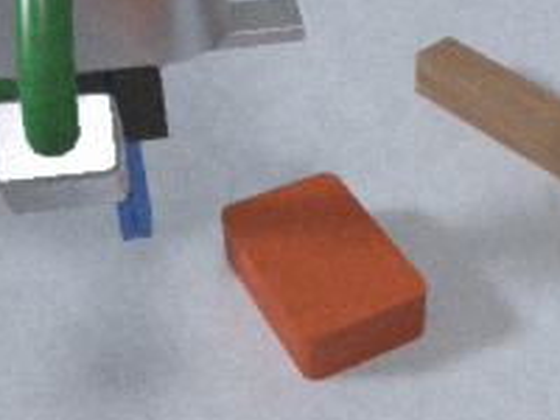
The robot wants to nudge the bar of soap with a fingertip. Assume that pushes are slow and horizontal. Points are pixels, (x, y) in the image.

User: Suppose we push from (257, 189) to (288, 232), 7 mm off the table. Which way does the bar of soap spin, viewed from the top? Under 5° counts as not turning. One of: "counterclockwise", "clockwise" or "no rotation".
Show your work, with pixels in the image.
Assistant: In the image, it goes mostly down.
The center of mass is at (320, 269). Projected to the push's height, it's at (321, 278).
The push's line passes through the center of mass.
Pushing down, through the center of mass, slides it with almost no turn.
Answer: no rotation
